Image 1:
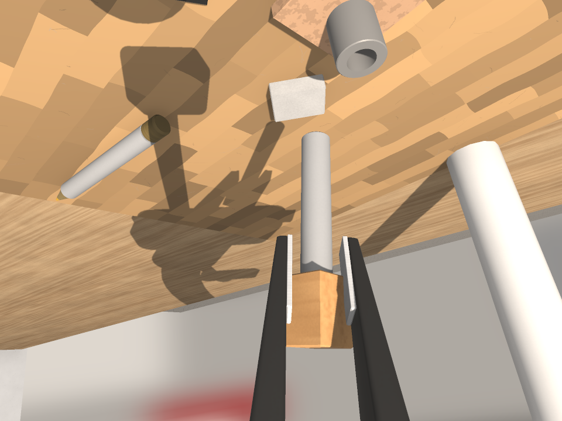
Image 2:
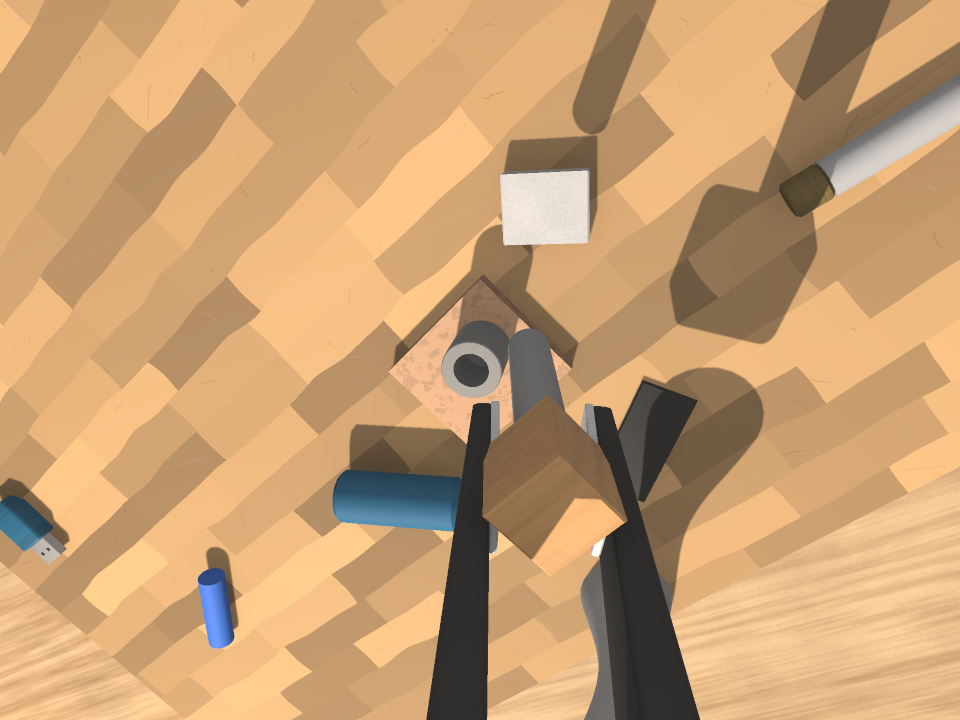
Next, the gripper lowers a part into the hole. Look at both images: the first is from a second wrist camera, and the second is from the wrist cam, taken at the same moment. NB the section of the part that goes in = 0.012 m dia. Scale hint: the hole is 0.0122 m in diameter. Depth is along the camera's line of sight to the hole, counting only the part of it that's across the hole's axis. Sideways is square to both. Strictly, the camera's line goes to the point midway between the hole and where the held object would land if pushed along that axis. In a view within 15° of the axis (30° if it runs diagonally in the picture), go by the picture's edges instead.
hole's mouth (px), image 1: (361, 60)
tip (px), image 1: (315, 138)
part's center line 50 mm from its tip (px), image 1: (316, 252)
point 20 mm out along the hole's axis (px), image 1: (373, 100)
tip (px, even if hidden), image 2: (528, 347)
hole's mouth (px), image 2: (471, 370)
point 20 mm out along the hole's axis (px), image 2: (458, 395)
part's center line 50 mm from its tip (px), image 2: (541, 428)
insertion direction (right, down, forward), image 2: [0.18, -0.38, 0.91]
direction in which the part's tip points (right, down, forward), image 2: [0.01, -0.37, 0.93]
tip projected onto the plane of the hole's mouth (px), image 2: (536, 322)
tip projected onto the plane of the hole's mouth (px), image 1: (307, 96)

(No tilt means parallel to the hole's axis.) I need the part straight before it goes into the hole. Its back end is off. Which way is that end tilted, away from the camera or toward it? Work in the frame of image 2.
Toward the camera.

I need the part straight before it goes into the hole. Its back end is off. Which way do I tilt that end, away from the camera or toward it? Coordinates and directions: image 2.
Away from the camera.

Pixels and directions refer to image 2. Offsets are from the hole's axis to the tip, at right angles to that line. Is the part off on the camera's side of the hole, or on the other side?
the camera's side

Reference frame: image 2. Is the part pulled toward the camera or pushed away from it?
pulled

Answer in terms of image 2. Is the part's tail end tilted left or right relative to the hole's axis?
right

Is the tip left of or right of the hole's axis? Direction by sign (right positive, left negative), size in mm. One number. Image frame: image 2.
13.7

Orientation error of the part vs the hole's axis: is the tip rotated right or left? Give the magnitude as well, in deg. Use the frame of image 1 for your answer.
right, 9.5°

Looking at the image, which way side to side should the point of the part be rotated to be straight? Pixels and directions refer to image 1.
Left
